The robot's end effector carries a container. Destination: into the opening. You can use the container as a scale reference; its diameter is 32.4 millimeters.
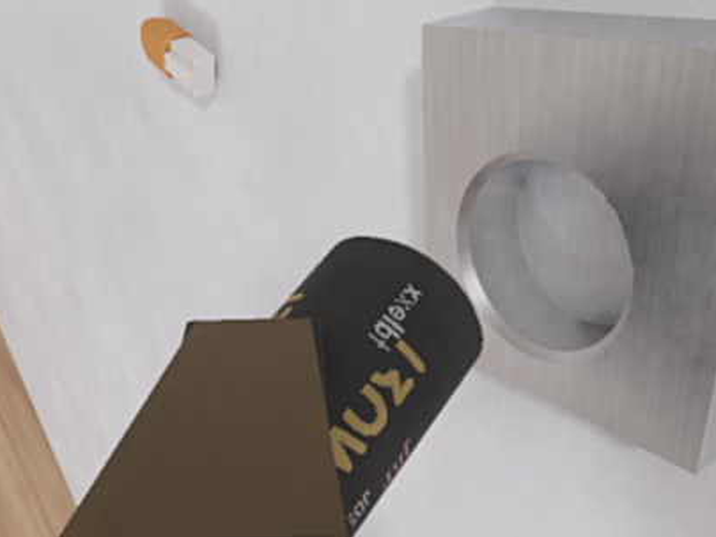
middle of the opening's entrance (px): [535, 262]
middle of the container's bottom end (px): [407, 299]
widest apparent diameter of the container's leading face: 159 px
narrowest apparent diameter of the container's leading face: 87 px
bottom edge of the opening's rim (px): [575, 353]
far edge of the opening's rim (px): [474, 288]
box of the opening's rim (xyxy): [463, 161, 623, 355]
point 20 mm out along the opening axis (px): [453, 299]
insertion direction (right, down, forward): [0.81, -0.38, 0.44]
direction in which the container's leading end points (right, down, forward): [0.58, -0.71, 0.39]
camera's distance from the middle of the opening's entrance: 14.8 cm
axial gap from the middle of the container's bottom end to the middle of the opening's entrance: 20 mm
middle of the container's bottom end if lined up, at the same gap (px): [451, 300]
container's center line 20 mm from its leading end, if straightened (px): [317, 339]
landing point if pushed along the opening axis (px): [487, 263]
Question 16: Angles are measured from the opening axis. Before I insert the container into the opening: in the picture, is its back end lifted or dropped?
Dropped
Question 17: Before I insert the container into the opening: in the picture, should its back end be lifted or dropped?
Lifted
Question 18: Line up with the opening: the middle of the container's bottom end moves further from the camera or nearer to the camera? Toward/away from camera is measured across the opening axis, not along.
nearer
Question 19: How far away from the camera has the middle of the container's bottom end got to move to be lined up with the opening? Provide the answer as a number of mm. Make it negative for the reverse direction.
-11
